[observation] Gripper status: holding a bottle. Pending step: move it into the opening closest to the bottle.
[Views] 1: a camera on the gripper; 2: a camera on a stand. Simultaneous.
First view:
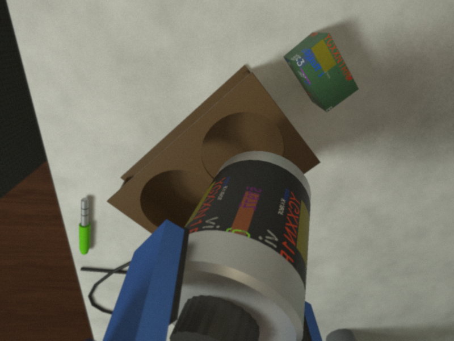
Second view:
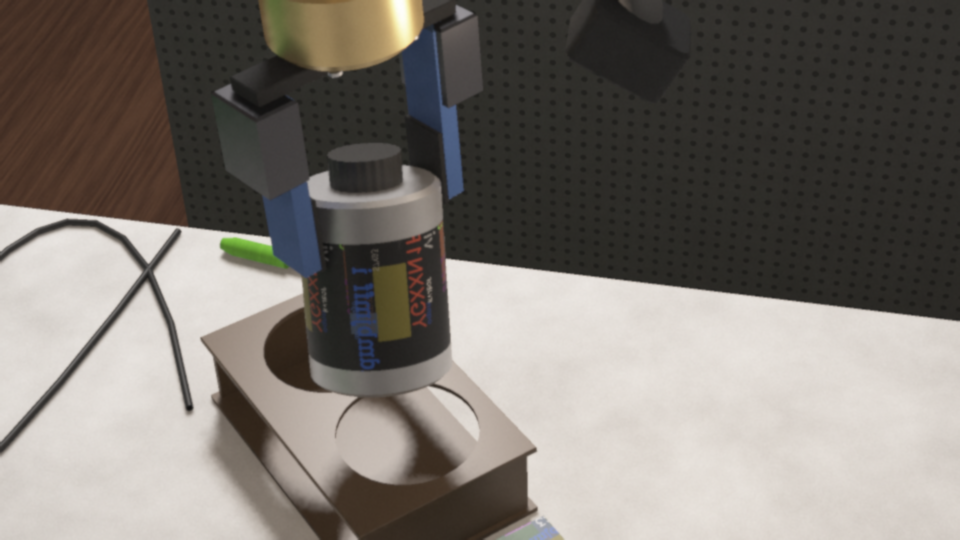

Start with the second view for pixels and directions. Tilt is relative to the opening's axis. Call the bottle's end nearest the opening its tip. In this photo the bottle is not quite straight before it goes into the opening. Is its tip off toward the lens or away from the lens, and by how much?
Toward the lens, 21°
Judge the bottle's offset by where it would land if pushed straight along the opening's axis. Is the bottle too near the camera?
Yes
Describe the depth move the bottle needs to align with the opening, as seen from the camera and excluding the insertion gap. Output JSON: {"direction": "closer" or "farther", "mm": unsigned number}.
{"direction": "farther", "mm": 4.9}
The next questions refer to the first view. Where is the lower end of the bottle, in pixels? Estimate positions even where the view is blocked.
(261, 191)
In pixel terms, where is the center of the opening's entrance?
(243, 153)
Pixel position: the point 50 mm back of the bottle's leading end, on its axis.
(240, 258)
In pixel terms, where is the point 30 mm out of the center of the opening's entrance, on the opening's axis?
(249, 174)
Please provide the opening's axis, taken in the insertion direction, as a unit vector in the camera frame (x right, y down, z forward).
[-0.07, -0.48, 0.87]
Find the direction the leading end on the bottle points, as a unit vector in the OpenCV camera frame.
[0.29, -0.53, 0.80]
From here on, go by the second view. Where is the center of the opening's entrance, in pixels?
(407, 430)
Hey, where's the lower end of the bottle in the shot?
(382, 371)
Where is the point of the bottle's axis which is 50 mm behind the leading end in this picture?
(372, 251)
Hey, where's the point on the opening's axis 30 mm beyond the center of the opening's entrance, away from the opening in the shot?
(403, 378)
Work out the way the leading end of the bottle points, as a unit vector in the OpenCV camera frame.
[0.06, 0.95, 0.32]
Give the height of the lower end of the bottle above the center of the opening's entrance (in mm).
39.6 mm
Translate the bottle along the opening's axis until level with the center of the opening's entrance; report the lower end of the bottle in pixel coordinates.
(388, 441)
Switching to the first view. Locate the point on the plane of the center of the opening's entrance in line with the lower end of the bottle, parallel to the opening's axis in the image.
(251, 161)
